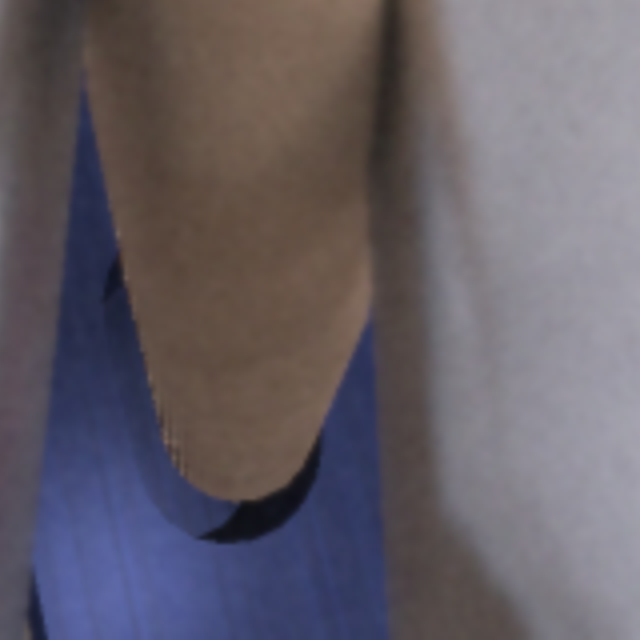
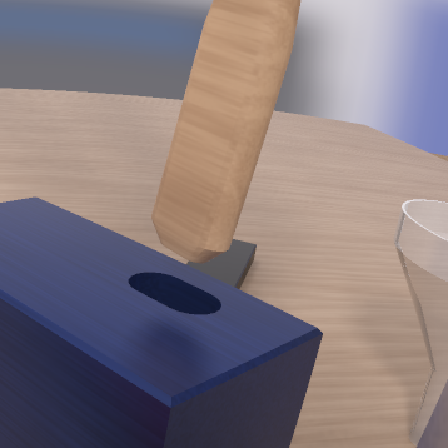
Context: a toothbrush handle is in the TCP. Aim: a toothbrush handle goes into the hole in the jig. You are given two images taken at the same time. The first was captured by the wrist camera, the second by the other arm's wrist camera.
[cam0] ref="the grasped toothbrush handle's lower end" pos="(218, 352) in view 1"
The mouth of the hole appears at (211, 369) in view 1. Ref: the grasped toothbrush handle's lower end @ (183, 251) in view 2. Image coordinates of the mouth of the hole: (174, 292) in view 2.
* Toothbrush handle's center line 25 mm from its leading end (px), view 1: (221, 259)
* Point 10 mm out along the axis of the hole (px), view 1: (229, 355)
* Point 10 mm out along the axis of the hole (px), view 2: (182, 243)
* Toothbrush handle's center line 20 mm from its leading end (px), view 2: (214, 149)
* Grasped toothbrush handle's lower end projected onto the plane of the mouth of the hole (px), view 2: (177, 292)
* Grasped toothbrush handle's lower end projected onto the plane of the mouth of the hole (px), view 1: (204, 364)
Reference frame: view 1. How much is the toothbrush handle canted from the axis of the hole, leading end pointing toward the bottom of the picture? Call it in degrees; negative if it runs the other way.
+4.4
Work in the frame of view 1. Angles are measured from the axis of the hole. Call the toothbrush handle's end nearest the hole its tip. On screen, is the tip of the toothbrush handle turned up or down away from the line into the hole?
down
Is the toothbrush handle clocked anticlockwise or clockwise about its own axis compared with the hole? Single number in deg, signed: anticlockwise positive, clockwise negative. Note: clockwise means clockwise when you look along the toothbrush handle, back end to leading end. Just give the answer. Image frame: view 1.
0.0
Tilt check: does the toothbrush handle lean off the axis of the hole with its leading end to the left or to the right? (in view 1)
Right
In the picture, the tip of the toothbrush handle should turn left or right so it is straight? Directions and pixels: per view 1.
left
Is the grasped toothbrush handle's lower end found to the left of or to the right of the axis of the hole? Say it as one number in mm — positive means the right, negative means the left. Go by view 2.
+1
